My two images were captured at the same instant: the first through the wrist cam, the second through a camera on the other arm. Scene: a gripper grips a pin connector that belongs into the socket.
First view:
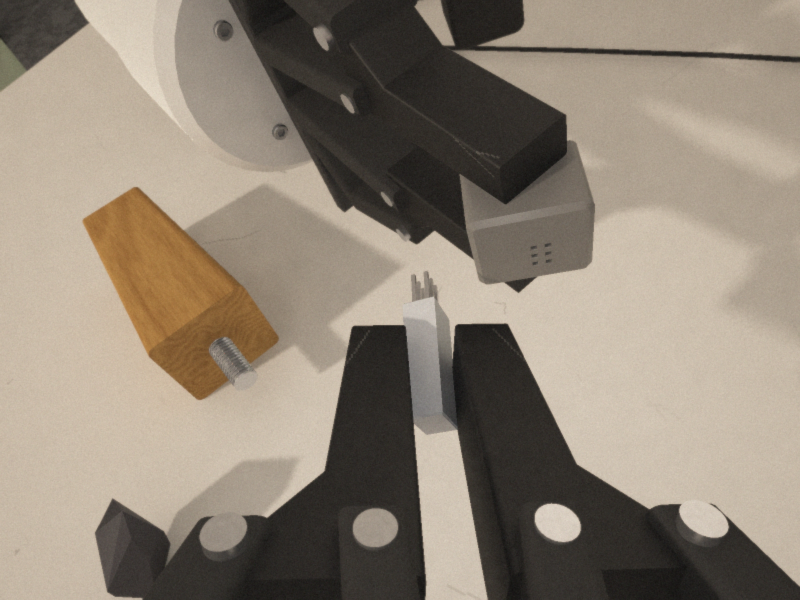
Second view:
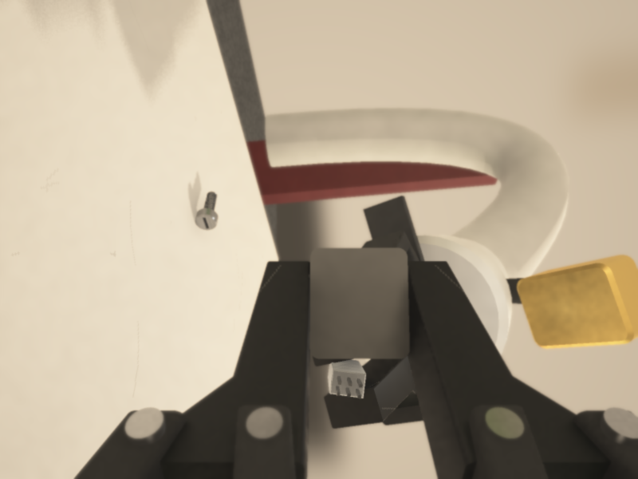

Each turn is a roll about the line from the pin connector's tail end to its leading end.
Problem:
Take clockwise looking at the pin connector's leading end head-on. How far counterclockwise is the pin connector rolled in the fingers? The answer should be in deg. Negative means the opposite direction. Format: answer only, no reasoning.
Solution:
-24
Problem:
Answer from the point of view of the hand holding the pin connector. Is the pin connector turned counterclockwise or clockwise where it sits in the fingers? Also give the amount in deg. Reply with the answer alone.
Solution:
counterclockwise, 24 degrees
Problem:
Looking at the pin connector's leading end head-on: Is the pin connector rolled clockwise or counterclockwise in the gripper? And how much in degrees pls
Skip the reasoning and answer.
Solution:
clockwise, 24 degrees
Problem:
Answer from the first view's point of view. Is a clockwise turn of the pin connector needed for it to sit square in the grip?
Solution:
yes
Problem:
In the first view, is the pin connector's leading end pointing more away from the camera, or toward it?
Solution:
away
